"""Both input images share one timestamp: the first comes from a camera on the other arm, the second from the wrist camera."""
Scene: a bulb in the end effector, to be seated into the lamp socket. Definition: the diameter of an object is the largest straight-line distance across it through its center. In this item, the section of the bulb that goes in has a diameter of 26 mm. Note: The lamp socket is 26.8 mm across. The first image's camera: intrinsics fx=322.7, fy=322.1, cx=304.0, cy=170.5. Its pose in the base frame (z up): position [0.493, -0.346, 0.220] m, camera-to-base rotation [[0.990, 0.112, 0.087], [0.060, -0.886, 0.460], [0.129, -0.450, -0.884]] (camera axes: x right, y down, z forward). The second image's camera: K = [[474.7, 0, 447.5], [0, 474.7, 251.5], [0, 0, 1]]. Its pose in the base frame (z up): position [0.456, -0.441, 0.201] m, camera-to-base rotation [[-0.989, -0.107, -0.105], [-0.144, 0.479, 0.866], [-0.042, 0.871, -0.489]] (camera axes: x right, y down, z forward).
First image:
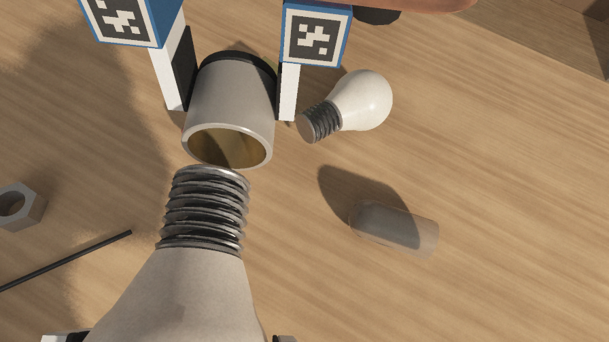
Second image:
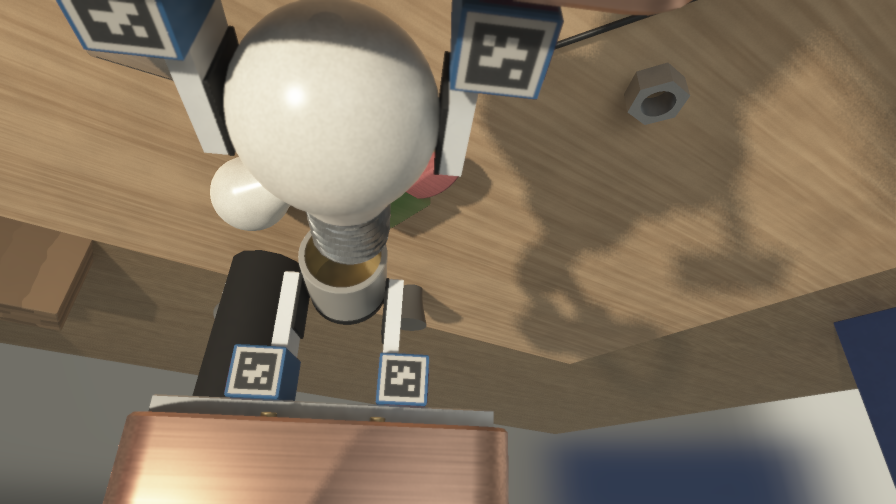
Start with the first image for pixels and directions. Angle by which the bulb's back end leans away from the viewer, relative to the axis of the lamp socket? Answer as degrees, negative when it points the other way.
-1

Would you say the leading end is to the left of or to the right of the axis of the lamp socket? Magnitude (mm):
Left, 2.7 mm

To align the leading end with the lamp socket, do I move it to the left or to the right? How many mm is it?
Right, 2.7 mm

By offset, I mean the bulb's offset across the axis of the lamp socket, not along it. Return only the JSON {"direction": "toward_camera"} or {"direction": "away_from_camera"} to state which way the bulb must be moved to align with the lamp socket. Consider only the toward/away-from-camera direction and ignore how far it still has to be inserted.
{"direction": "toward_camera"}
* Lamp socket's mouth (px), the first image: [227, 150]
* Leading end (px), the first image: [213, 181]
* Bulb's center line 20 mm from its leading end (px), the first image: [202, 239]
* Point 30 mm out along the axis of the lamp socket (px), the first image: [213, 235]
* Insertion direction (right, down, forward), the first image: [0.03, -0.88, 0.47]
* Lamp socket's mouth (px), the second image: [343, 252]
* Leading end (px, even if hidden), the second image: [351, 231]
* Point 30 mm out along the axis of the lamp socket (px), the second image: [335, 205]
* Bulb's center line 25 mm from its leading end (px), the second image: [346, 189]
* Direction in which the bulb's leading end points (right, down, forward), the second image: [-0.12, 0.46, 0.88]
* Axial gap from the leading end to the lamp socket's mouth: 11.0 mm
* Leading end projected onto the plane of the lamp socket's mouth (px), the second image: [353, 247]
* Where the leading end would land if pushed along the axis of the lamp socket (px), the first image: [218, 153]
